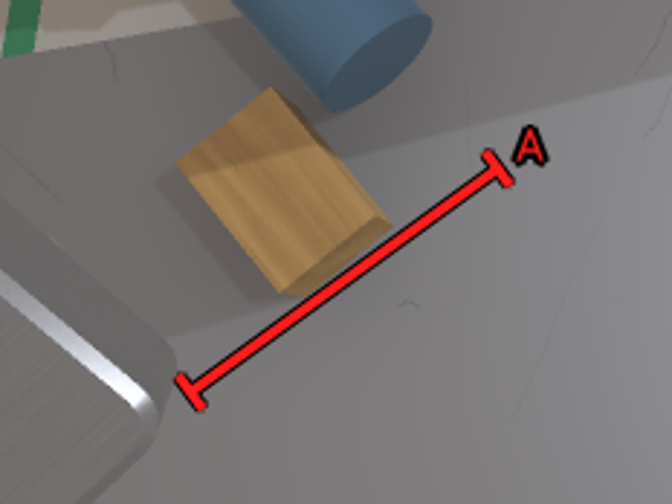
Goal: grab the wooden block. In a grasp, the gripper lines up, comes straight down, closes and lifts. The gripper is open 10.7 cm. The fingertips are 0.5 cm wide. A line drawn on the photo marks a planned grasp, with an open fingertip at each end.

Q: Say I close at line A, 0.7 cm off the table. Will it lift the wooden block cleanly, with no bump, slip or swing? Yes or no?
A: No
